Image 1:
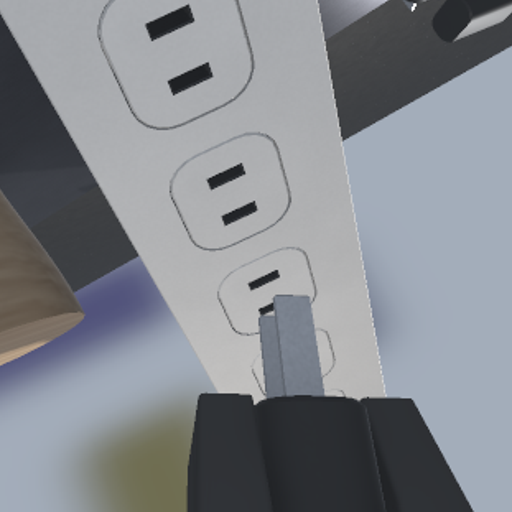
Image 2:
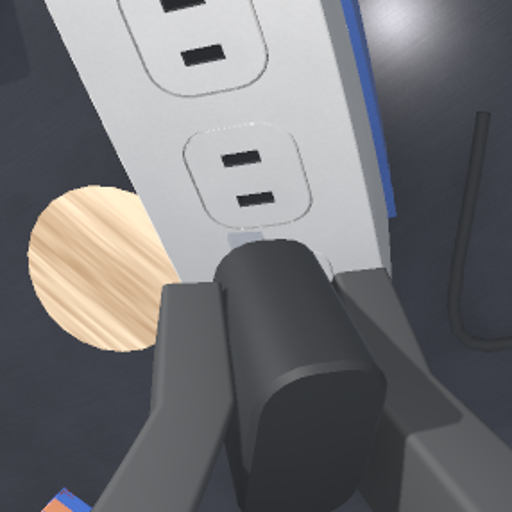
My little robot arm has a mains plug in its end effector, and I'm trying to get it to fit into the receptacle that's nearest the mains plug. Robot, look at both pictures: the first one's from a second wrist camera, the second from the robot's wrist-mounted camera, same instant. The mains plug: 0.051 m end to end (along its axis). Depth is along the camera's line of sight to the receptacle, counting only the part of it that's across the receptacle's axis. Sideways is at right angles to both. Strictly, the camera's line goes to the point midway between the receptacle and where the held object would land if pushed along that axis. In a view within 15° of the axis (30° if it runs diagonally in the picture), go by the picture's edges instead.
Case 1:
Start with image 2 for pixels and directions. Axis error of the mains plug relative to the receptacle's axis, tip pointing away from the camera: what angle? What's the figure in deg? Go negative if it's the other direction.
22
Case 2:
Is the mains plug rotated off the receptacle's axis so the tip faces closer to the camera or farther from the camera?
farther
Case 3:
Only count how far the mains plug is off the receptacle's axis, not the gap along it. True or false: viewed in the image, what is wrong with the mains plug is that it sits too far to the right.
True
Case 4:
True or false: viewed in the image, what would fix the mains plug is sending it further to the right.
False
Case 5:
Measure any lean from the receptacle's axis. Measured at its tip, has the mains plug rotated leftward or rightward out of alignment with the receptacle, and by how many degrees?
Leftward, 15°
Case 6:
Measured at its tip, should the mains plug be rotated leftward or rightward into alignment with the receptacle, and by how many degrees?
Rightward, 15°
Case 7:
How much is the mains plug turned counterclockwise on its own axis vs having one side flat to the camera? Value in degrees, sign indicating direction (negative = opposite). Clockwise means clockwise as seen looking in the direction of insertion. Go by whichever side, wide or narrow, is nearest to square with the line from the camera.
-22
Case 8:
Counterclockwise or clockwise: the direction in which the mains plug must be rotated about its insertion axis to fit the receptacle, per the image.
counterclockwise
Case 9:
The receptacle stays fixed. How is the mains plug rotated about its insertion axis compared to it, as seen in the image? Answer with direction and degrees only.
clockwise 20 degrees
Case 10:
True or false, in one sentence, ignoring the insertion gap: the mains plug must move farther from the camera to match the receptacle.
True, it must move farther from the camera.
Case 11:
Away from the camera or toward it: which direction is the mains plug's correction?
Away from the camera.
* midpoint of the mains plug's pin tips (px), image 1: [282, 306]
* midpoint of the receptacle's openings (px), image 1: [233, 195]
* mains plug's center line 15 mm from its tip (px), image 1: [293, 393]
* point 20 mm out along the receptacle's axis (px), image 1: [272, 262]
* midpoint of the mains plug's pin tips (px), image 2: [241, 264]
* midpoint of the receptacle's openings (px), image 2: [248, 179]
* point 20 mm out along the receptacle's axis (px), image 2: [238, 247]
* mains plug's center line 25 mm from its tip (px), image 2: [270, 340]
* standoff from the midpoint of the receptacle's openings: 27.4 mm
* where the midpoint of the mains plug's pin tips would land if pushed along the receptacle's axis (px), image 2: [255, 167]
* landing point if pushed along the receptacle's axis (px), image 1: [227, 209]
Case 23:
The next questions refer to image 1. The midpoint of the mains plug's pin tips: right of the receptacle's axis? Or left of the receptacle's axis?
left
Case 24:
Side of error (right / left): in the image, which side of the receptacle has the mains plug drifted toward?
Left
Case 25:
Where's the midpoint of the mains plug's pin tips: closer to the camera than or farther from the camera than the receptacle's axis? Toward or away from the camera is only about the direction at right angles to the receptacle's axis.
farther
